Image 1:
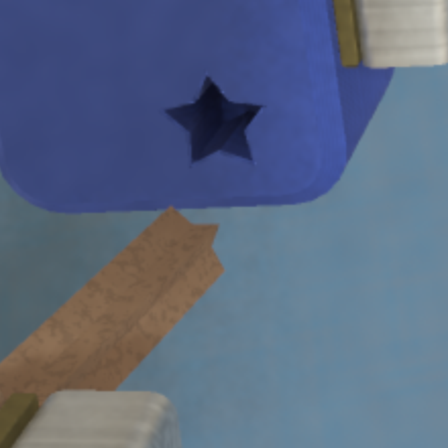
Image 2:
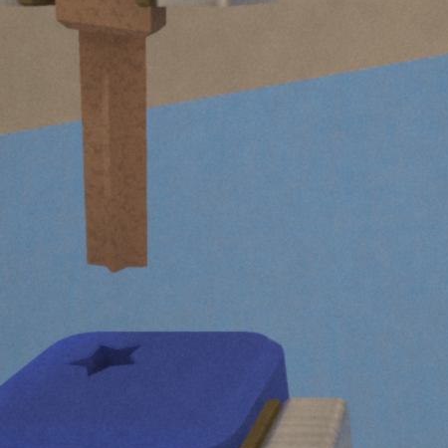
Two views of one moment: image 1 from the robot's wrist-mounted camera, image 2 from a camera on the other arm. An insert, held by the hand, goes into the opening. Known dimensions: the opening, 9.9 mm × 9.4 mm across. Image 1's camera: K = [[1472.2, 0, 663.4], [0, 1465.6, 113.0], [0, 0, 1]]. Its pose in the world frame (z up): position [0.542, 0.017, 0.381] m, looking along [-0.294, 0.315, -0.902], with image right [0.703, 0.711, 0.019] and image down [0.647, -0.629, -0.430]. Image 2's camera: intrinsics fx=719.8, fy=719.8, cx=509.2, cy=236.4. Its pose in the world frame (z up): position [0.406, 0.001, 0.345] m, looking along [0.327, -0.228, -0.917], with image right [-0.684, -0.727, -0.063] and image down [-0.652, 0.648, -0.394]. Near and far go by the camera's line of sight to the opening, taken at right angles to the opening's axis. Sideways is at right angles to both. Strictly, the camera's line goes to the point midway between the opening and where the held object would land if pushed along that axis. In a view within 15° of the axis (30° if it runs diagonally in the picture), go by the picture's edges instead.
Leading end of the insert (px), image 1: [188, 244]
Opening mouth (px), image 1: [214, 124]
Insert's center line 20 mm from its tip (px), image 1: [75, 357]
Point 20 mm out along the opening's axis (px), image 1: [146, 211]
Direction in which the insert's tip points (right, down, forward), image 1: [0.17, -0.38, 0.91]
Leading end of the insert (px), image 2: [119, 262]
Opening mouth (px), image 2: [106, 357]
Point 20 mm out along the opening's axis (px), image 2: [78, 224]
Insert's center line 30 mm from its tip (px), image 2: [115, 55]
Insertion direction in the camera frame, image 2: [0.00, 0.94, 0.34]
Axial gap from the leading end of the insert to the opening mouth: 11.7 mm
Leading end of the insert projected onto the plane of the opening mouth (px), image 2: [133, 333]
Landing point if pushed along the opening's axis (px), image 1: [224, 192]
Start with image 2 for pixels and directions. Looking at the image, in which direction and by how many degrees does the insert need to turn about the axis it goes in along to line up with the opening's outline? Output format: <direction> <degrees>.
clockwise 14
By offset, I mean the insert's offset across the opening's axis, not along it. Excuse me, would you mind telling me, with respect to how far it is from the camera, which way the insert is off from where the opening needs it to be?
Too far from the camera
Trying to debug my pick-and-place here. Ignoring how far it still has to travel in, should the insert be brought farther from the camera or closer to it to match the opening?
Closer
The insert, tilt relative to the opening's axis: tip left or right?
Left
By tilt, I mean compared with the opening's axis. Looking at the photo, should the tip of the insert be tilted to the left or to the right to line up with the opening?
To the right.
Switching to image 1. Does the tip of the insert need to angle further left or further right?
Further left
